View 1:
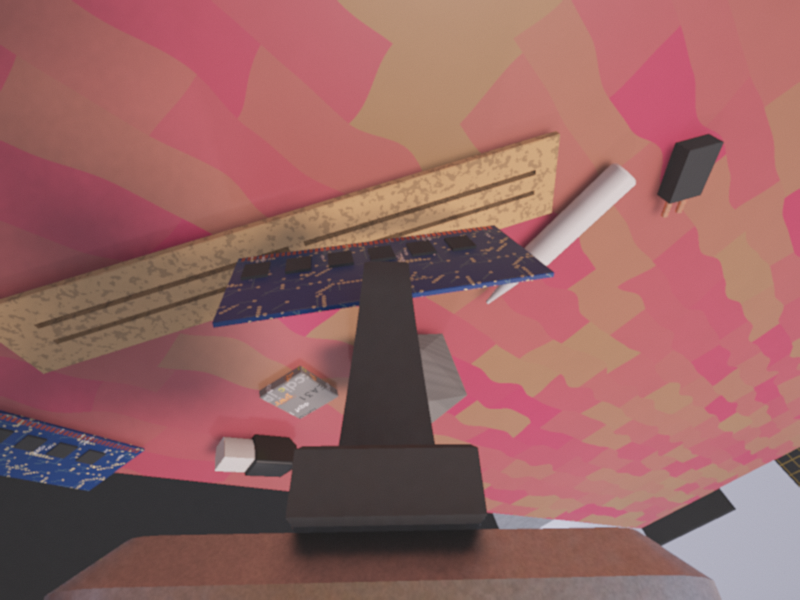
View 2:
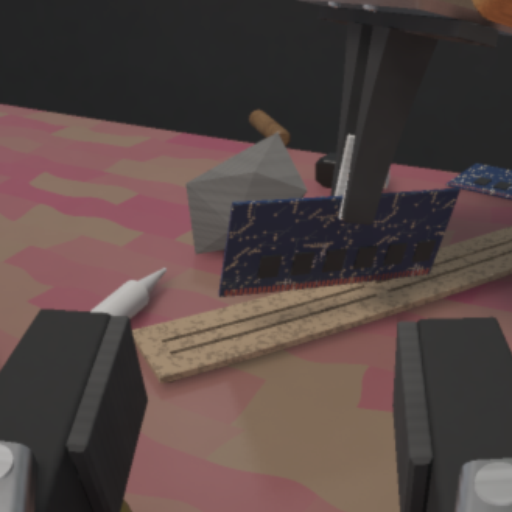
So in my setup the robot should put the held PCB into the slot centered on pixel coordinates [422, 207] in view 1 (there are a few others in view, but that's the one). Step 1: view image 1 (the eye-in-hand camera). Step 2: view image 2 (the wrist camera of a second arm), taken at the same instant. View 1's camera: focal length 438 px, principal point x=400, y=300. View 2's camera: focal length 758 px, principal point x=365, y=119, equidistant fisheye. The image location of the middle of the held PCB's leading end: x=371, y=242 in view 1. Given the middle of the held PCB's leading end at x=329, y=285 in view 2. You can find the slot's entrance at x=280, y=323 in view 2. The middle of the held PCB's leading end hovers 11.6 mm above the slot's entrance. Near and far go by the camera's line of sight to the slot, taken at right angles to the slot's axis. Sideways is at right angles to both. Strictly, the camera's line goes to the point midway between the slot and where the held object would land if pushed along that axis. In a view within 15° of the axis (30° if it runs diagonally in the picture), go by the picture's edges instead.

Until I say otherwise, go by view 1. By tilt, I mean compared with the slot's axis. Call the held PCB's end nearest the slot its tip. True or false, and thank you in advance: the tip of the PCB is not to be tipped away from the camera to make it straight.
True
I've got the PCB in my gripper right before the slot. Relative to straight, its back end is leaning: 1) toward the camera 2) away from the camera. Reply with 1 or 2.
1
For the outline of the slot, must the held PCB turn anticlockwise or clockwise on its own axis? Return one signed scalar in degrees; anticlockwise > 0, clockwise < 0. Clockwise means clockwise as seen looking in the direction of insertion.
9
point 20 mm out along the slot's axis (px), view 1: x=439, y=236
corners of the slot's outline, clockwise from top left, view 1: x=307, y=240, x=532, y=170, x=531, y=176, x=309, y=245
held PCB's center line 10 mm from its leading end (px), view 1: x=374, y=251
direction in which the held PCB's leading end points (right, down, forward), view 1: [-0.18, -0.44, 0.88]
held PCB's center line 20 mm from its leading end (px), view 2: x=339, y=250
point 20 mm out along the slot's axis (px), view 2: x=278, y=281
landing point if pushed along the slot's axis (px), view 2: x=329, y=308
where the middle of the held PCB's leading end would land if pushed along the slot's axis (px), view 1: x=364, y=225
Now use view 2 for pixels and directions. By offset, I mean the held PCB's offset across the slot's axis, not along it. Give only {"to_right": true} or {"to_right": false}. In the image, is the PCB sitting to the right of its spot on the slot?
{"to_right": true}
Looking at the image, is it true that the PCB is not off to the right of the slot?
No
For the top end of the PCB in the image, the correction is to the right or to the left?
left
